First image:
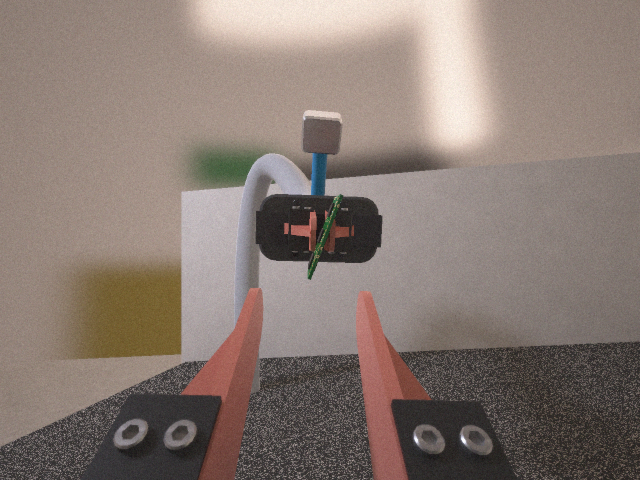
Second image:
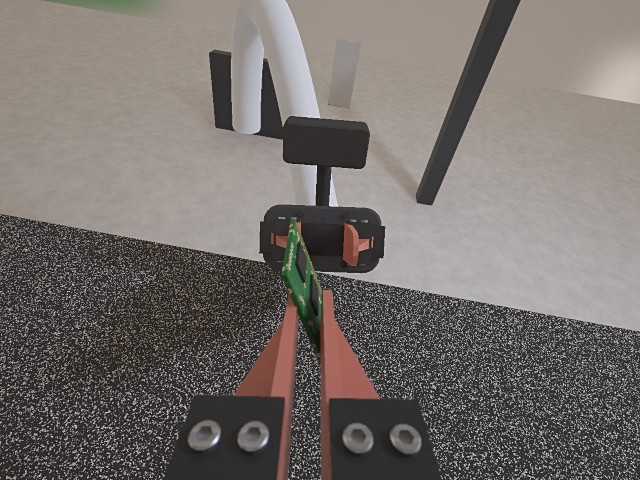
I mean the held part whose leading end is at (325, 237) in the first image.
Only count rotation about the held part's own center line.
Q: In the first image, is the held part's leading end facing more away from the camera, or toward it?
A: toward
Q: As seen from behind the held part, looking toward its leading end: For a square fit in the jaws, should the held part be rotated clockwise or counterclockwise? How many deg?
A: clockwise, 19 degrees
